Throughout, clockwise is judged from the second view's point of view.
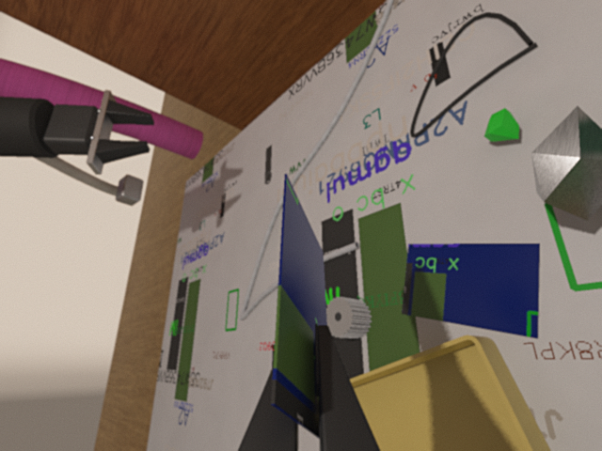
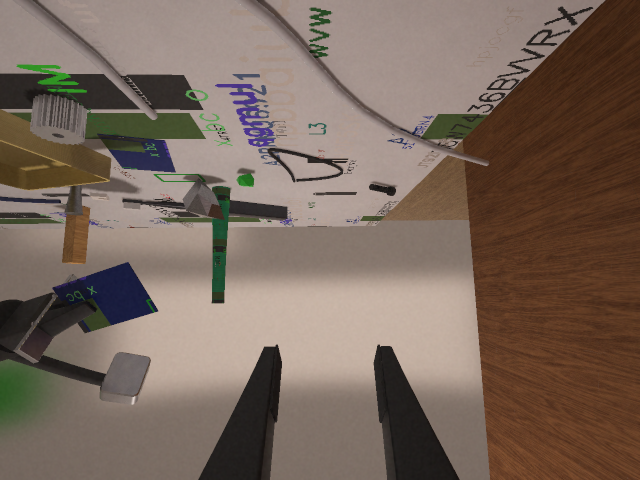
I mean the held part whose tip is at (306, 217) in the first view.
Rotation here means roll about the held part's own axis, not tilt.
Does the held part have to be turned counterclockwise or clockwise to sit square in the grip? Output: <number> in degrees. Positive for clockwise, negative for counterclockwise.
-18
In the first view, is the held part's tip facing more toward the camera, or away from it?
away
